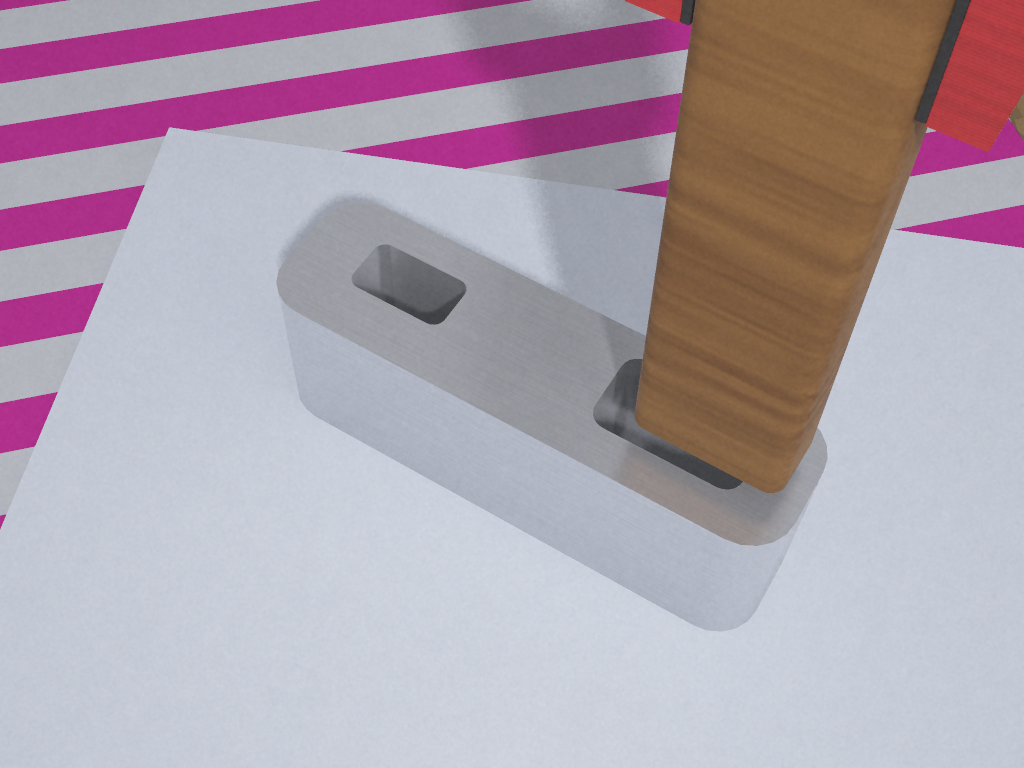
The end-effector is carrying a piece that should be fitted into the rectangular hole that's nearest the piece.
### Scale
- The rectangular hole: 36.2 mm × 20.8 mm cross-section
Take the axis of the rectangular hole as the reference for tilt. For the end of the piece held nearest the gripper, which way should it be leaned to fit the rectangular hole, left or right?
right

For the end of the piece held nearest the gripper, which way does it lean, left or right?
left

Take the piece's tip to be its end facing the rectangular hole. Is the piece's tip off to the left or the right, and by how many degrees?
The right, 2°

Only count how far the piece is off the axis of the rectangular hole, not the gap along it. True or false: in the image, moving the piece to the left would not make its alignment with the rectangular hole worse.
True

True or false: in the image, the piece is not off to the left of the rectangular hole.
True

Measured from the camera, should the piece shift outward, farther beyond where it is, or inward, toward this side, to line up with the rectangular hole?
Outward

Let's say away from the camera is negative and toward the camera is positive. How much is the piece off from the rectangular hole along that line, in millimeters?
+2.1 mm

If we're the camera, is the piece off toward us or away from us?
toward us
